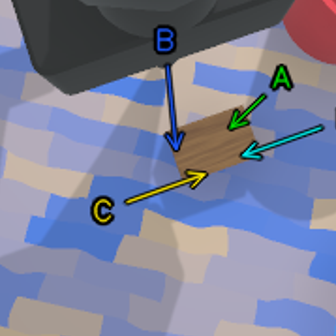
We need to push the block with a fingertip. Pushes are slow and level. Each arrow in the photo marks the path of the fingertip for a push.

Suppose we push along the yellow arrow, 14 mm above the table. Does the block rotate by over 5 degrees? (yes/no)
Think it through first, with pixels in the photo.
The push goes from (126, 202) to (204, 174).
In the photo, it goes mostly right.
The center of mass is at (212, 144).
The push's line passes below the center of mass.
Pushing right, below the center of mass, turns it counterclockwise.
Answer: yes
